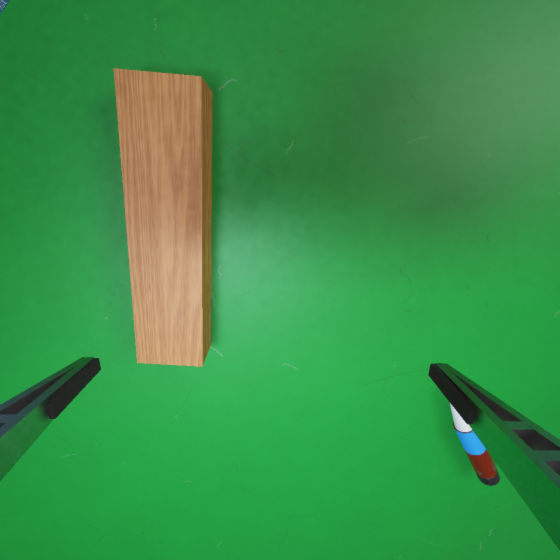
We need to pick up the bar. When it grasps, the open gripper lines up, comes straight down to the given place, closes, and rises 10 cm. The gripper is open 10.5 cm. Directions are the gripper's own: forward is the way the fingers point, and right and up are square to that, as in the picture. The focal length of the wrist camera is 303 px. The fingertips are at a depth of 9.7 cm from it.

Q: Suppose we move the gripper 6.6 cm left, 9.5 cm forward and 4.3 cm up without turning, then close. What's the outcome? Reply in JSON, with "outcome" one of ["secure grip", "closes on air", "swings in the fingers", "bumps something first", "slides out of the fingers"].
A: {"outcome": "closes on air"}
